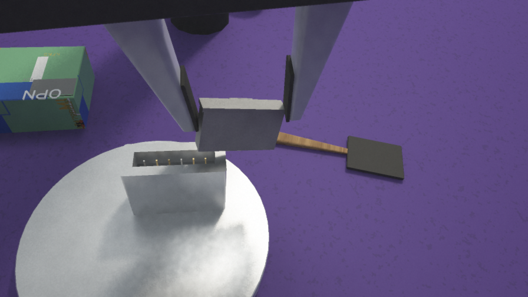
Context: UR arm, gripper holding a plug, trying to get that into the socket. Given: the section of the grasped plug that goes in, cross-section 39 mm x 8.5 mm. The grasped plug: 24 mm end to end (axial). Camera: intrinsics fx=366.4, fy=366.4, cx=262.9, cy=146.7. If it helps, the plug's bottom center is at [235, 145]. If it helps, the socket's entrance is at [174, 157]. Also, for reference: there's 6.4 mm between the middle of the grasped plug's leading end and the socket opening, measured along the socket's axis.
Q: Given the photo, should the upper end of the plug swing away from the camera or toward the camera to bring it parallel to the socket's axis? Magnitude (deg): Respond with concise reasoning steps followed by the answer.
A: Bottom at [235, 145]
20 mm back along its center line: [242, 111]
If it were straight, that would be at [237, 117]
The difference has a component of 7.2 px away from the camera
At about 1.55 px/mm, that's 7.2 / 1.55 = 4.6 mm
Its upper end leans asin(4.6 / 20) = 13° that way, so its bottom points toward the camera
Answer: toward, 13°
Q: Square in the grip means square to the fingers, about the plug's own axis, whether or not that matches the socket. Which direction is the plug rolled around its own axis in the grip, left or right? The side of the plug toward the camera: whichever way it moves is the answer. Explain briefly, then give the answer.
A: Across its bottom, its midline runs from [196, 146] to [271, 145]
Square in the fingers, that would run from [195, 141] to [273, 150]
So it's rolled about 13° right
Answer: right
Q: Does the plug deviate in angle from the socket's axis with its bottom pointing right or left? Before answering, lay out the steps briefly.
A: Bottom at [235, 145]
20 mm back along its center line: [242, 111]
If it were straight, that would be at [237, 117]
The difference has a component of 6.5 px right
At about 2.16 px/mm, that's 6.5 / 2.16 = 3.0 mm
Its upper end leans asin(3.0 / 20) = 9° that way, so its bottom points left
Answer: left
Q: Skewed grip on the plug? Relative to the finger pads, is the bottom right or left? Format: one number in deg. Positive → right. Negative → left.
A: -16
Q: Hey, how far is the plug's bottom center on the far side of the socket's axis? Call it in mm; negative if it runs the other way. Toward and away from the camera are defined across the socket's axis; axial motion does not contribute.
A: 0.9
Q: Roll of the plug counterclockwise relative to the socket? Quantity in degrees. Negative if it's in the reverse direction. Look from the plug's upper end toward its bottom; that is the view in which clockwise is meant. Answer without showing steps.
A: 9
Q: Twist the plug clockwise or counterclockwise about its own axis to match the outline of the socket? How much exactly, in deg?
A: clockwise, 9°
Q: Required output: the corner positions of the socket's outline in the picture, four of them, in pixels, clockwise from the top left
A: [134, 152], [214, 149], [215, 163], [132, 166]
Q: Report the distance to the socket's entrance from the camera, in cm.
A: 18.7 cm
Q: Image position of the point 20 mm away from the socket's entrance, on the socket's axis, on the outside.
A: [171, 130]
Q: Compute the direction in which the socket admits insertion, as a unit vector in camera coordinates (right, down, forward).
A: [-0.10, 0.64, 0.76]
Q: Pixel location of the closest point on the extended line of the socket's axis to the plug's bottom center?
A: [173, 149]
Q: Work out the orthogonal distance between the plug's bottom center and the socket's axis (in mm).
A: 29.9 mm
